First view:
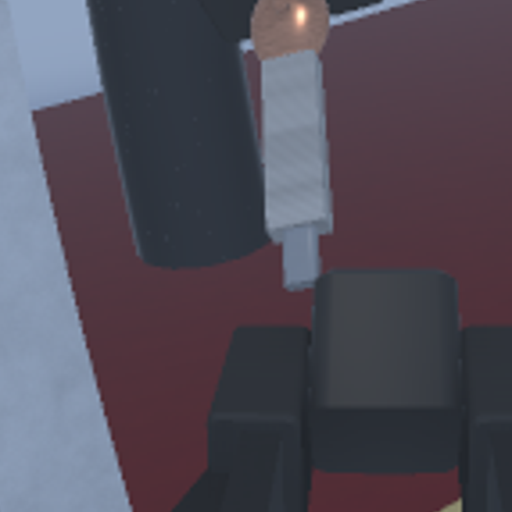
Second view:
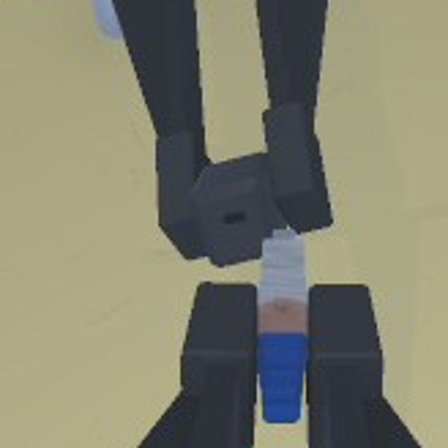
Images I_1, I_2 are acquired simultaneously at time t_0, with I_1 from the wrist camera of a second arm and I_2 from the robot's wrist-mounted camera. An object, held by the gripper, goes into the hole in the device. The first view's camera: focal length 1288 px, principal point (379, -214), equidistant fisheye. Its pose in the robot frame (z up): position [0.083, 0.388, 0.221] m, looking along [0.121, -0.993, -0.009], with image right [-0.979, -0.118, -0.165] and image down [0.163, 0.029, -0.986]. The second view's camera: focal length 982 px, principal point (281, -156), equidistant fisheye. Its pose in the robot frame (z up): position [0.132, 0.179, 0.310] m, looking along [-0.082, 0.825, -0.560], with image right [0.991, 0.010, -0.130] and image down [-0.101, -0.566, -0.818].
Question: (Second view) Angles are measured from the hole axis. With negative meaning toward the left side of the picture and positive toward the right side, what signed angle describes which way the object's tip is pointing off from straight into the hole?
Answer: -3°
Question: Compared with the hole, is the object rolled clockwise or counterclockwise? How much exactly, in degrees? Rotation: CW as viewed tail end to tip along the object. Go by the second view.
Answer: Hard to tell from this view: probably between 38° clockwise and 7° clockwise. A closer look or another angle would help.
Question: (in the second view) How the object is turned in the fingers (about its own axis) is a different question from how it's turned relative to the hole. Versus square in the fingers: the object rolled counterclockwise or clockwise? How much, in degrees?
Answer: Can't tell exactly from this view: somewhere between 10° clockwise and 22° counterclockwise. I'd look again from closer, or from another side.
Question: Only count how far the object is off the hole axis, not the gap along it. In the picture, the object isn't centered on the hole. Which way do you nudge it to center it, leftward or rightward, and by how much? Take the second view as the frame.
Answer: Leftward, 8.6 mm
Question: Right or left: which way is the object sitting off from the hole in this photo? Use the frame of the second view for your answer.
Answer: right
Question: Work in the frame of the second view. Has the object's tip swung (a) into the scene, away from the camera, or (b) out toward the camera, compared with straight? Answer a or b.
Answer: a
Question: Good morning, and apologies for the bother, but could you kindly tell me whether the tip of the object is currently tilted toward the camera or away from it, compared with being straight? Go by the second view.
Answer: Away
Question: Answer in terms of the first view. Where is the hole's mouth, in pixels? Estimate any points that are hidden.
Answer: (380, 289)
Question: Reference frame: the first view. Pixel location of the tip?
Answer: (302, 285)
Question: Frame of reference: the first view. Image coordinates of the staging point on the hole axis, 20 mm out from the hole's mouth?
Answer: (381, 133)
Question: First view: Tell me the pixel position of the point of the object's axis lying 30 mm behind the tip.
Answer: (291, 63)
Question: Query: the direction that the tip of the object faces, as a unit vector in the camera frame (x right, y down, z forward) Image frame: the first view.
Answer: [0.08, 0.60, -0.80]
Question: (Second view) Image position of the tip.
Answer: (283, 233)
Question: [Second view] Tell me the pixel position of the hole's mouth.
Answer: (234, 218)
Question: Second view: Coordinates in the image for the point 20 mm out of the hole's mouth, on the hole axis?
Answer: (217, 267)
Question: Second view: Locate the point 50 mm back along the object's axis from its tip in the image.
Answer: (281, 373)
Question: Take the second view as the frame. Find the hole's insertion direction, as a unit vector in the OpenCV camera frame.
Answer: [0.08, -0.01, 1.00]
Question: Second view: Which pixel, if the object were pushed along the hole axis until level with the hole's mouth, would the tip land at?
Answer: (285, 226)
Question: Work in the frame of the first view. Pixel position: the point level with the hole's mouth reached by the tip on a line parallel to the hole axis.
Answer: (301, 307)
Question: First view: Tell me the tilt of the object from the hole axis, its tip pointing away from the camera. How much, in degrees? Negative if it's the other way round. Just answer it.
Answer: 1
